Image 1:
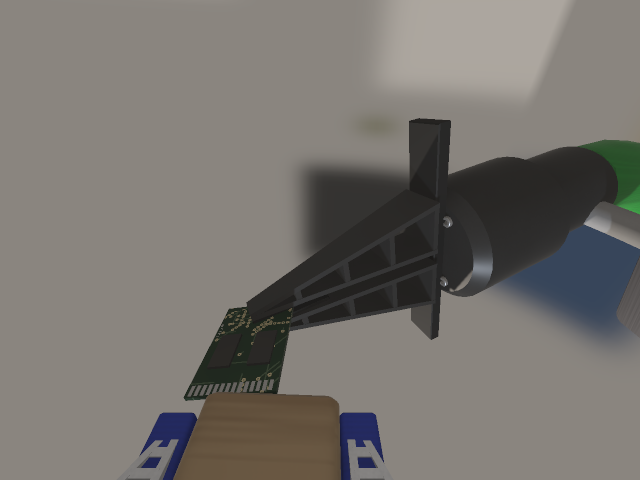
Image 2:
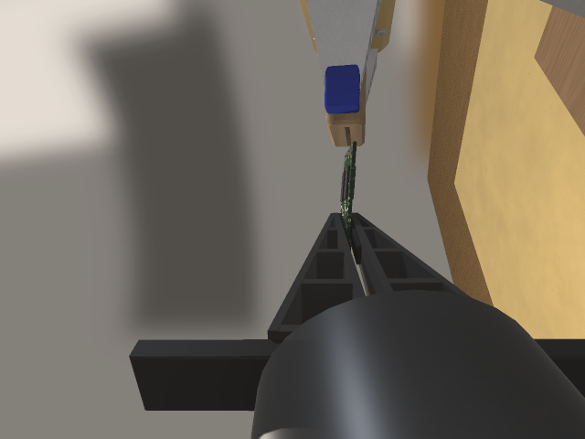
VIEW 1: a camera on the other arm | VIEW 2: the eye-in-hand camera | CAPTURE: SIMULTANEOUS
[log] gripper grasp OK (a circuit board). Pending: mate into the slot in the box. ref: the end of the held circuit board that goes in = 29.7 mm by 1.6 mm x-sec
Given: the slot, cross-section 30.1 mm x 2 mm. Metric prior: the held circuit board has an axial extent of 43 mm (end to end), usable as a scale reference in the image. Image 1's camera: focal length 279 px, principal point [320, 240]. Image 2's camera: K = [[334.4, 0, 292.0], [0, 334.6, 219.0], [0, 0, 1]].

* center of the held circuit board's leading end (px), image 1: [229, 396]
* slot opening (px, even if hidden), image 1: [271, 405]
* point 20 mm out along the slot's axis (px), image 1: [282, 350]
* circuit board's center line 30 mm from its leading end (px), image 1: [254, 326]
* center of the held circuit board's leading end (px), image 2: [350, 149]
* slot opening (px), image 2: [348, 137]
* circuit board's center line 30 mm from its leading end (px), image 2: [345, 211]
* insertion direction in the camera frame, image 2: [0.02, -1.00, 0.02]
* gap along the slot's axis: 2 mm
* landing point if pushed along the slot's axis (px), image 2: [350, 144]
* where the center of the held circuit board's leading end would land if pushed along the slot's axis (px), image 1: [227, 402]
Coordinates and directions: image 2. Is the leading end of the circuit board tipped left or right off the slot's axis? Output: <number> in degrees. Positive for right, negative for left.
3
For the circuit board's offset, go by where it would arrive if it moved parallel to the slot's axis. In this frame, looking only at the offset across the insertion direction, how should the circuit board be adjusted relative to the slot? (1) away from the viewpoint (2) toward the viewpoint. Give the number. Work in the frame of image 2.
2
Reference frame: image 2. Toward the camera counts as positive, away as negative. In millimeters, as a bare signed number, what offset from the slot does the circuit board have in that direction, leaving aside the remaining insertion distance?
-13
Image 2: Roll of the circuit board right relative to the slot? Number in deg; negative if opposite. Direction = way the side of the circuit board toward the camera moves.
10
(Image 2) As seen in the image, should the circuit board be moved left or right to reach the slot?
Left
